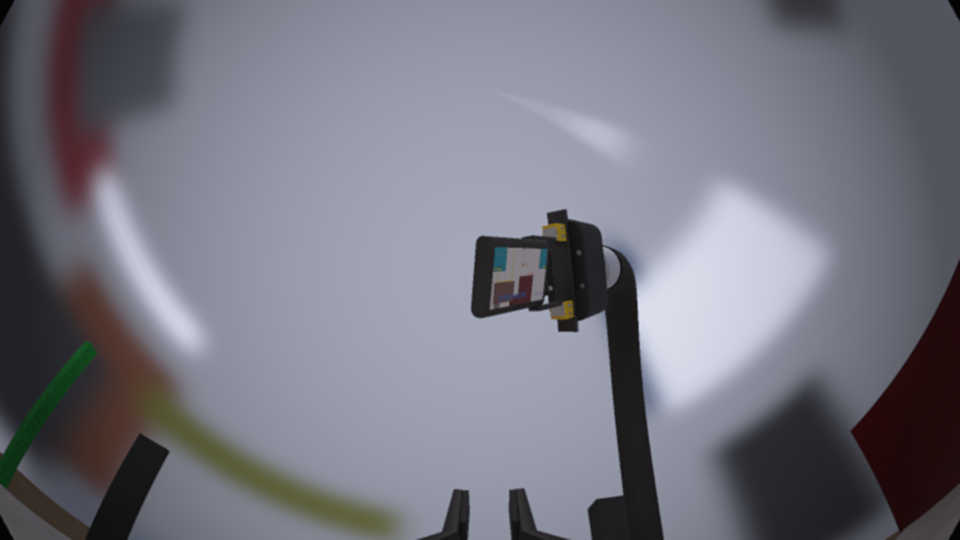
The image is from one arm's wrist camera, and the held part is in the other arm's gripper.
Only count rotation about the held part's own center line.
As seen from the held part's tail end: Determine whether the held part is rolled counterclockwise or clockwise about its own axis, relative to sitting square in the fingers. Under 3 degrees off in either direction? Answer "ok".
counterclockwise

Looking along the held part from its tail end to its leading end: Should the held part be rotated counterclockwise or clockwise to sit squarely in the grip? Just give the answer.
clockwise

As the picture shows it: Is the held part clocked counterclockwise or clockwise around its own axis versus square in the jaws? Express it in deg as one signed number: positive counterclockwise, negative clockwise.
-13
